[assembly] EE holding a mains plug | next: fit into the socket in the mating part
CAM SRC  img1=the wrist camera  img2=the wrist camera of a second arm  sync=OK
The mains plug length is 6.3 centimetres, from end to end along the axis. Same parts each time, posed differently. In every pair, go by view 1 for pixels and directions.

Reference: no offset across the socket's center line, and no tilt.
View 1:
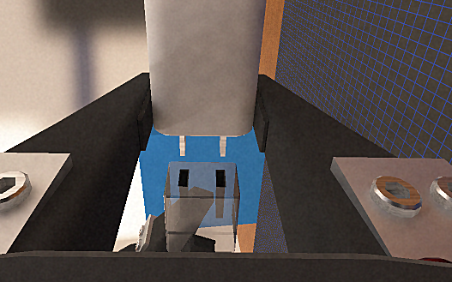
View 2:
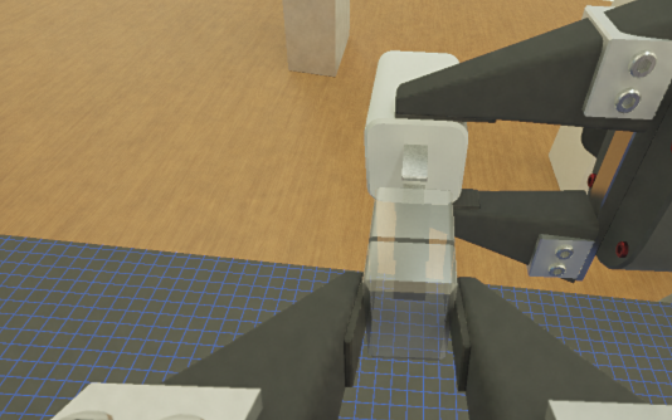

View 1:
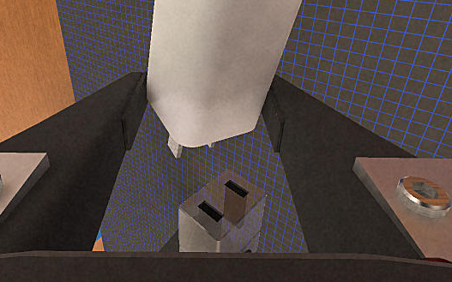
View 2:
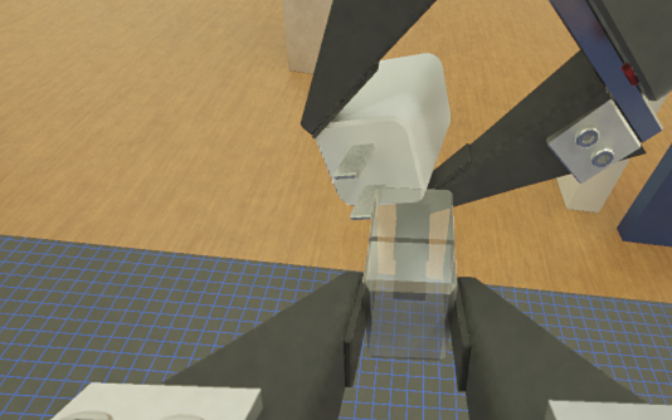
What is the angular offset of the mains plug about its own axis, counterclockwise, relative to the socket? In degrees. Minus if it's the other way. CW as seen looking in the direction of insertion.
-15.0
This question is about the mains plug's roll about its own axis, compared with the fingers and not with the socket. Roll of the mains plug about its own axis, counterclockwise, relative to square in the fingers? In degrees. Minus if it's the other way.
31.2
